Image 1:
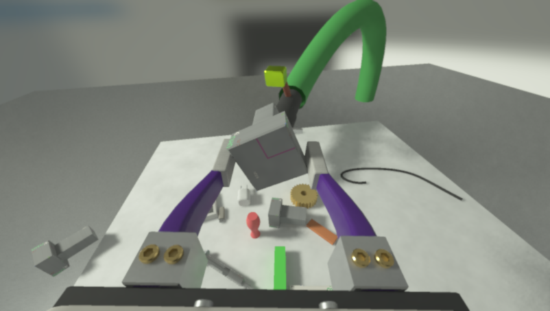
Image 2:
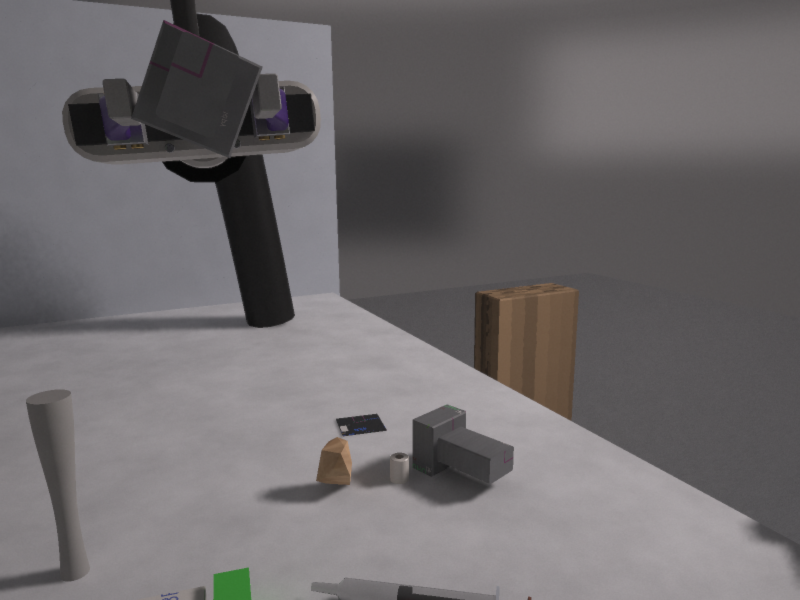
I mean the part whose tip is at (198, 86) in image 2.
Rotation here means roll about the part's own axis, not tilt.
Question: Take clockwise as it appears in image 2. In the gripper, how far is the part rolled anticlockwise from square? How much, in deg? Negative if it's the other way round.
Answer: -27

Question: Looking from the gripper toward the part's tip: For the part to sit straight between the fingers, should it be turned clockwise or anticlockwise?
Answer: Clockwise

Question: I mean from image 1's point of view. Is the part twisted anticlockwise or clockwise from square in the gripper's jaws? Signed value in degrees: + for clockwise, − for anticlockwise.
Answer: -27

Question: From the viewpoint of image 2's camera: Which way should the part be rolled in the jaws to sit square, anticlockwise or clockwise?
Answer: Anticlockwise

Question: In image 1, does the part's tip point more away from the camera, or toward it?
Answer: Away
